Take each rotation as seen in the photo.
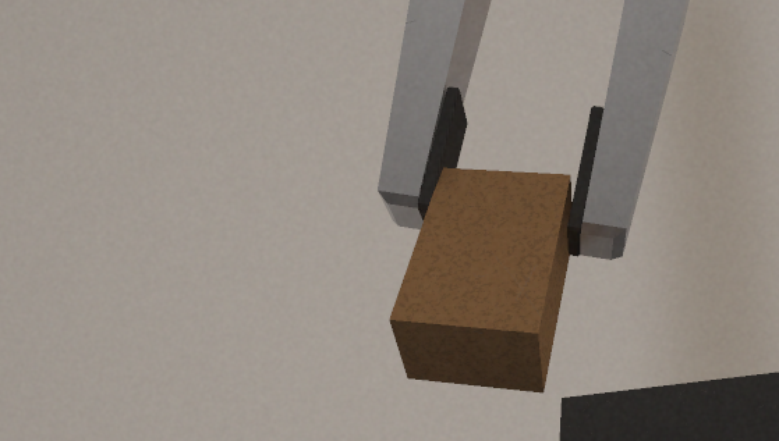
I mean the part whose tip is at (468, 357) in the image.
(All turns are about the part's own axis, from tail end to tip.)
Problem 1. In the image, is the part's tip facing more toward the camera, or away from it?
toward
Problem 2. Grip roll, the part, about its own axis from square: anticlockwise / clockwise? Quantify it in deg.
5° anticlockwise
